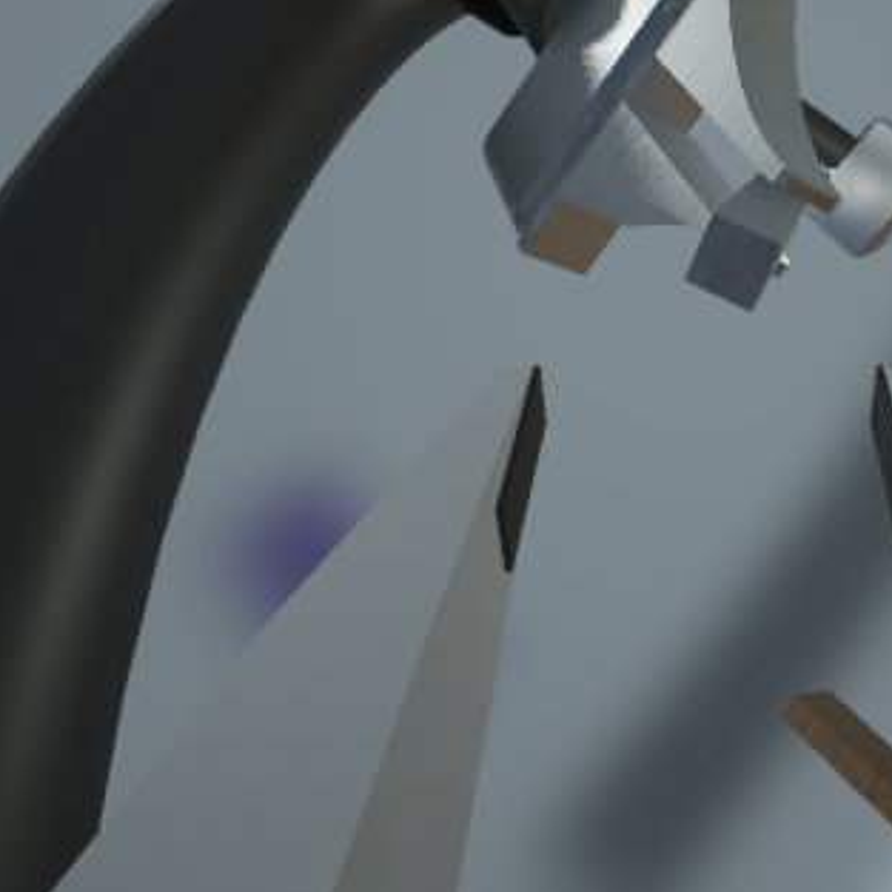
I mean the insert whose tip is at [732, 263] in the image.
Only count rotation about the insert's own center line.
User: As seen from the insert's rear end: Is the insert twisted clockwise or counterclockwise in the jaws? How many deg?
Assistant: clockwise, 13.1 degrees

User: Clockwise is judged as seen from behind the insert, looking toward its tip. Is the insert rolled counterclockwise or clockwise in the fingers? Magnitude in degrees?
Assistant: clockwise, 13.1 degrees
